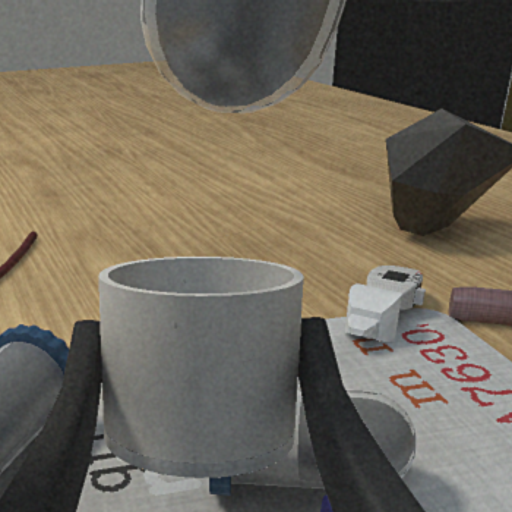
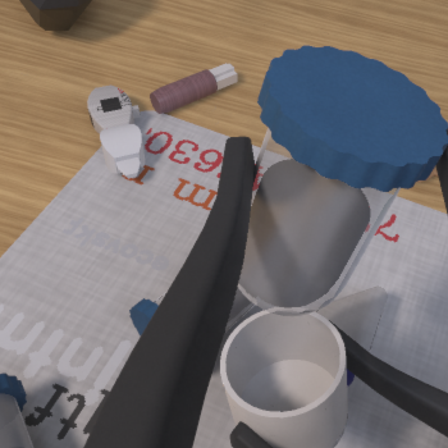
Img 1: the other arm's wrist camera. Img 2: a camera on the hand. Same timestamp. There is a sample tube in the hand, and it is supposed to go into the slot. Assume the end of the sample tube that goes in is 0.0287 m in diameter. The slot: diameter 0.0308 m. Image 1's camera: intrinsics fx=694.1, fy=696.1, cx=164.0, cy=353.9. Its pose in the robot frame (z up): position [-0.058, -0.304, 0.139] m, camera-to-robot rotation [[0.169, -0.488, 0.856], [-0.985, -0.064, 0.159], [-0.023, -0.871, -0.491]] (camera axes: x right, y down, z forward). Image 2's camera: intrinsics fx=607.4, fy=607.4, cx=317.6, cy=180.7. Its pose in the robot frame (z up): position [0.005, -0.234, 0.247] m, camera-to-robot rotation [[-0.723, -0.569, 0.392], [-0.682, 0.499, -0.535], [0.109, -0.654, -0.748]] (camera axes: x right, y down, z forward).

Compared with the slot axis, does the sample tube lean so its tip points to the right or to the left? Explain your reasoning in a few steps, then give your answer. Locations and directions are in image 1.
Tip at [214, 106]
10 mm back along its center line: [231, 38]
If it were straight, that would be at [215, 36]
The difference has a component of 15.2 px to the right
At about 6.68 px/mm, that's 15.2 / 6.68 = 2.3 mm
Its rear end leans asin(2.3 / 10) = 13° that way, so its tip points to the left
=> left
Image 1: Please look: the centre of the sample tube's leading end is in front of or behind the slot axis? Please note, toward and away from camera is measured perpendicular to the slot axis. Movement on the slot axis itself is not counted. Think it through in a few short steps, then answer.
Image 1: tip at [214, 106], slot at [200, 273]
Image 2: tip at [275, 289], slot at [282, 357]
Let g be the gap along the axis, d the offset away from image 1's camera, and s the offset to the right in image 1
s ≈ 2.0 mm
In image 1 it looks 25.9 mm out along the axis: 0.98 g + 0.19 d = 25.9
In image 2 it looks 0.8 mm across the axis (right is positive): -0.68 d + 0.74 s = 0.8
Solving: g = 26.2 mm, d = 1.0 mm
=> behind
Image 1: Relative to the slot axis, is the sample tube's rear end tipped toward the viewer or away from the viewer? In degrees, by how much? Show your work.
If it were straight, the sample tube would be seen about 92° from end-on
It's seen about 75° from end-on
Its rear end leans 92 - 75 = 17° toward the viewer, so its tip points away from the viewer
=> toward, 17 degrees
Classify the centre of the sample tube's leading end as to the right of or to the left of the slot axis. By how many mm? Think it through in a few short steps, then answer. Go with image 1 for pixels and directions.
Tip at [214, 106], slot at [200, 273]
Gap along the axis ≈ 26.2 mm
Pushed straight in, it lands at [212, 272]
Its miss has a component of 11.7 px to the right
Scale that way ≈ 5.99 px/mm
Offset = 11.7 / 5.99 = 2.0 mm
=> right, 2.0 mm
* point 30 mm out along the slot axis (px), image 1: [202, 80]
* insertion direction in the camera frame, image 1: [0.00, 0.95, 0.30]
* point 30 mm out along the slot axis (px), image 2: [271, 286]
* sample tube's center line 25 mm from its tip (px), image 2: [306, 219]
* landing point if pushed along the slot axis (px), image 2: [284, 350]
